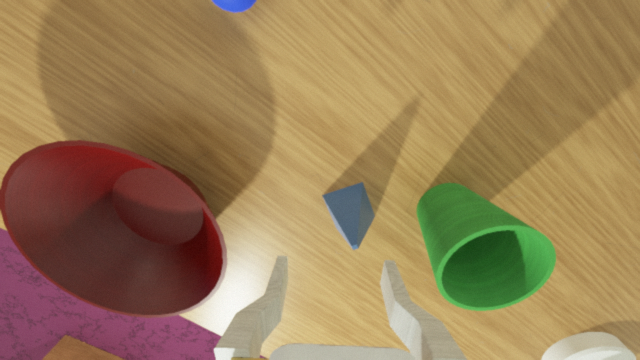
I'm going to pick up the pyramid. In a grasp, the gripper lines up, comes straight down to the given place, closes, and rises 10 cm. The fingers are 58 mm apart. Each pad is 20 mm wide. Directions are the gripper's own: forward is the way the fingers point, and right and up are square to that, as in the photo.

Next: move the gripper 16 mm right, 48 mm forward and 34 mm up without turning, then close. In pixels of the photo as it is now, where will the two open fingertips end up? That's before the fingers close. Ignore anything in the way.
(318, 185) and (398, 188)

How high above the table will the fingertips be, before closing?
39 mm

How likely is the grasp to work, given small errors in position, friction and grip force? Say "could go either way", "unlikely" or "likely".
unlikely
